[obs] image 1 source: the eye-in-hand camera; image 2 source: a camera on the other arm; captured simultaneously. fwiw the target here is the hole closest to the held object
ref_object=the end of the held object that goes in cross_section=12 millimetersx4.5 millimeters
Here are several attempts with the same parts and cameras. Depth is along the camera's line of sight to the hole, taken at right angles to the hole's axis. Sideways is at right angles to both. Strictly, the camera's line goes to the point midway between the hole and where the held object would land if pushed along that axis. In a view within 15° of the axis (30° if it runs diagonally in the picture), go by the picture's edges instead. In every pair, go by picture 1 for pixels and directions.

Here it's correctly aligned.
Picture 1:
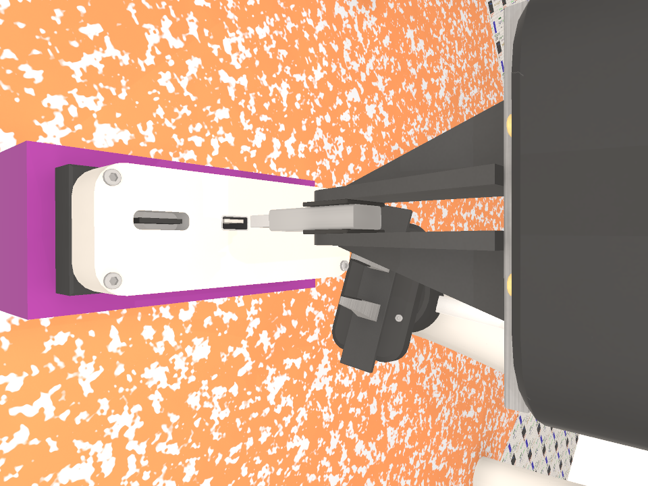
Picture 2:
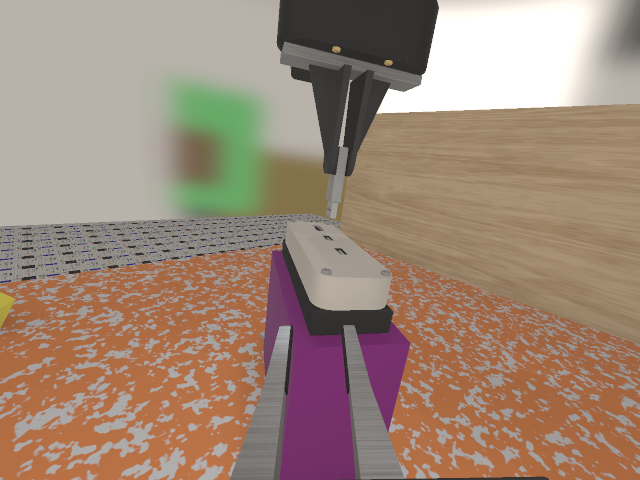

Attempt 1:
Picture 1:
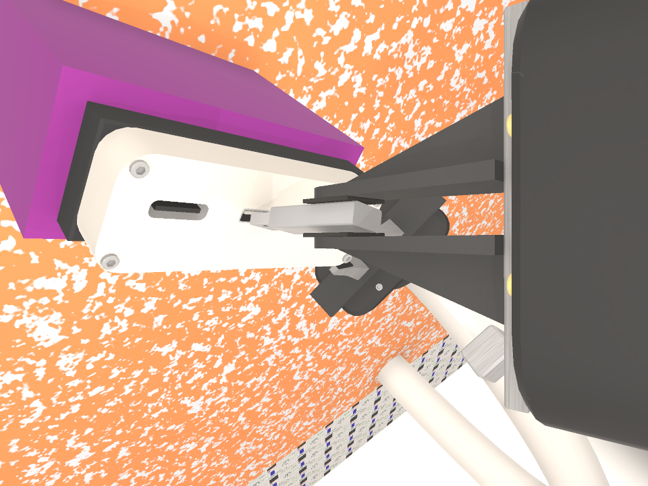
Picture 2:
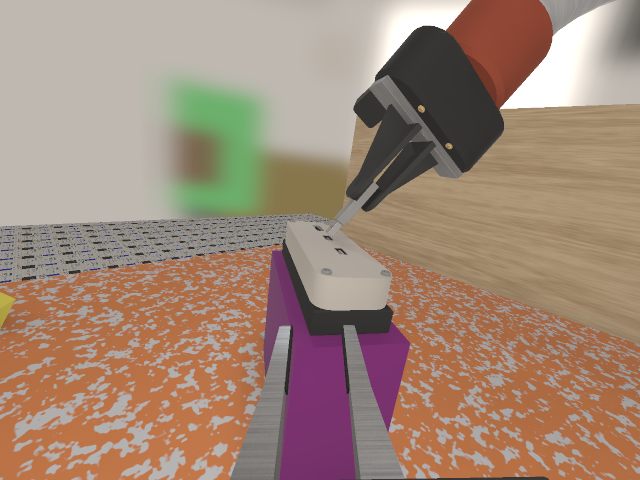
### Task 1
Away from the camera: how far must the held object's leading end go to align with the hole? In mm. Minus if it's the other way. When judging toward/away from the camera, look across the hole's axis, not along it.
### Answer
-1.4

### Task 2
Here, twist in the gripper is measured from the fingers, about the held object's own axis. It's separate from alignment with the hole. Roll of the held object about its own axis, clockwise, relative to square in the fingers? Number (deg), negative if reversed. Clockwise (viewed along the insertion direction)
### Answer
10

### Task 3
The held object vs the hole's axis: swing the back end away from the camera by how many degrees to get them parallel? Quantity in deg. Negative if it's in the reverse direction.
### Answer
19
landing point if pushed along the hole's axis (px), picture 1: (257, 217)

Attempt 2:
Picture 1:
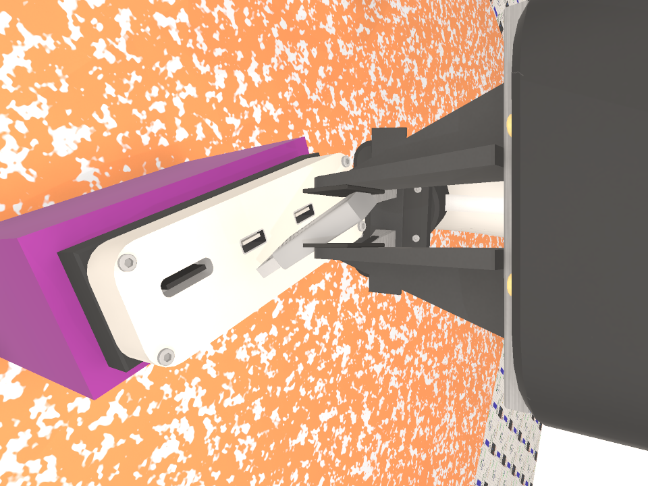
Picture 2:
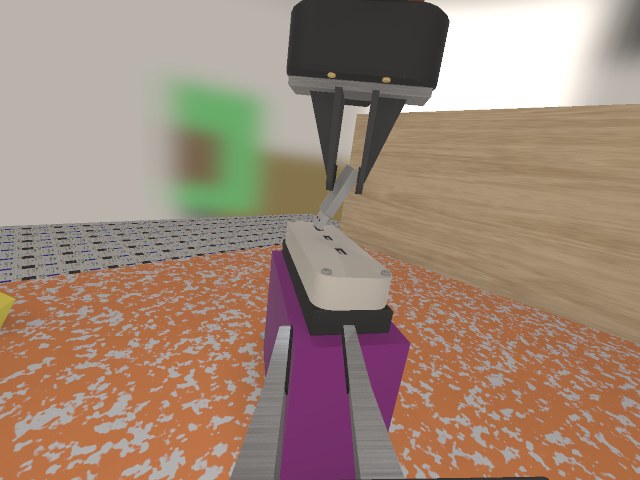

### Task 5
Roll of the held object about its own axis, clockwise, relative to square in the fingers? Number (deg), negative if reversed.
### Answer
-30

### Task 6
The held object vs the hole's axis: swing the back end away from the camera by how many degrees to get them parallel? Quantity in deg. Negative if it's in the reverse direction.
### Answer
2
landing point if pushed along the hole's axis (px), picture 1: (253, 265)

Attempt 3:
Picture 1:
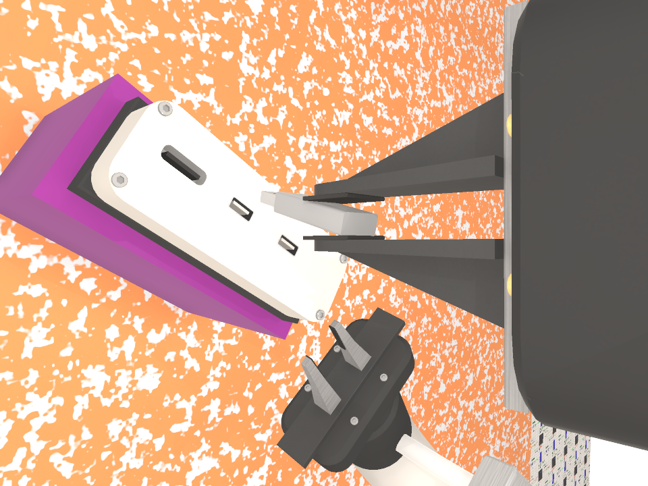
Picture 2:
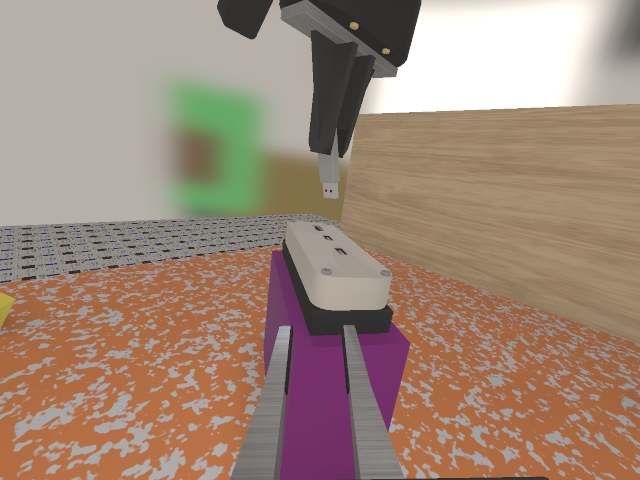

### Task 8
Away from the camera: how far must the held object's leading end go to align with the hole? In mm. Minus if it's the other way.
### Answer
5.5

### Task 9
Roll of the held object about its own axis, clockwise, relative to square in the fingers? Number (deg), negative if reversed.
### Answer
1

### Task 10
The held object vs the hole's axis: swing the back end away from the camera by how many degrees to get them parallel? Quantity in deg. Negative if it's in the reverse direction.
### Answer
6
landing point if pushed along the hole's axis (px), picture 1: (230, 200)
